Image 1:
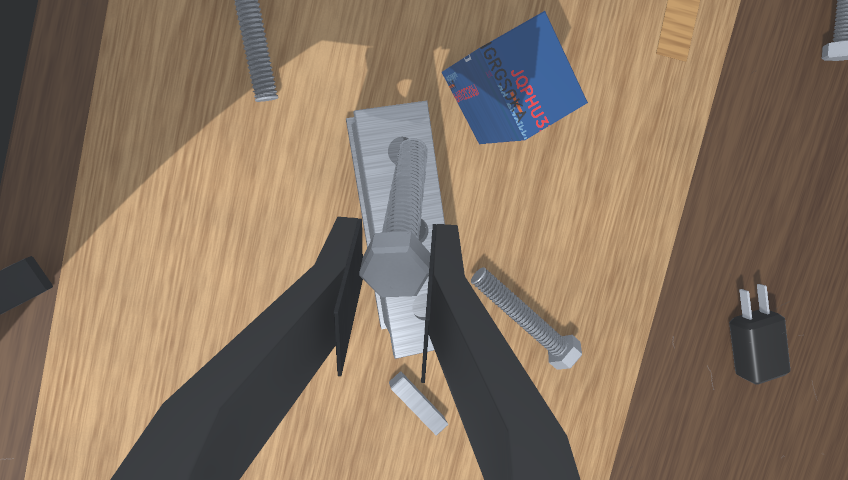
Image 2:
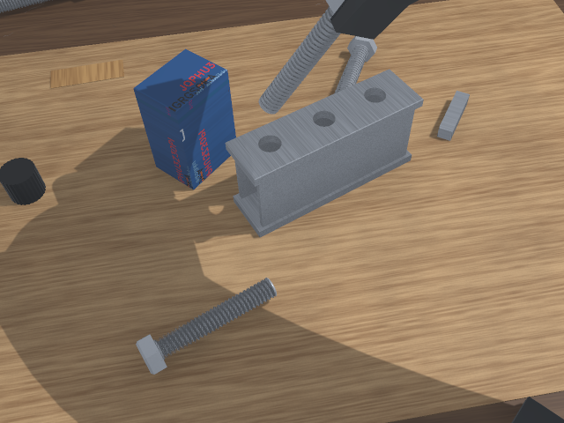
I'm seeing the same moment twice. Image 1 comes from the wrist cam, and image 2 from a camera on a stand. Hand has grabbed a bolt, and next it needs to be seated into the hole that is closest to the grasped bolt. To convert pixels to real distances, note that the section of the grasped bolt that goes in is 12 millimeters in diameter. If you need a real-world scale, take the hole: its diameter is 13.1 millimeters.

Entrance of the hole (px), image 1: (402, 151)
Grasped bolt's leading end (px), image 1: (413, 150)
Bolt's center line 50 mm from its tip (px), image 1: (402, 221)
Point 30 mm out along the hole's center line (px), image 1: (415, 150)
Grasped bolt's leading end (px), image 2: (268, 105)
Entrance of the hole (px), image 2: (269, 143)
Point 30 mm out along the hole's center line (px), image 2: (267, 103)
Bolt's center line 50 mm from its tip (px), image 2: (320, 38)
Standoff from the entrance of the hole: 28.7 mm
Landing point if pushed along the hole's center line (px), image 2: (270, 144)
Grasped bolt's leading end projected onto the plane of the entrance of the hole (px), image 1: (401, 151)
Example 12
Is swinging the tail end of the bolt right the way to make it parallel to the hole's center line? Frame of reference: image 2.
No
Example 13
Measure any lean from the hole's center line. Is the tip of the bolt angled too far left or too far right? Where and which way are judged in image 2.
Too far left
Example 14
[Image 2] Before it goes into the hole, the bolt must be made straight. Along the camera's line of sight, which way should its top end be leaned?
Away from the camera
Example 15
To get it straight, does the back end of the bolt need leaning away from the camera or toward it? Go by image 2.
Away from the camera
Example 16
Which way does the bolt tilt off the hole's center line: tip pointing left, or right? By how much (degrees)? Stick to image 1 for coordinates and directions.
Right, 14°
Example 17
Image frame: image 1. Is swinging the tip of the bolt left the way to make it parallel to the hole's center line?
Yes
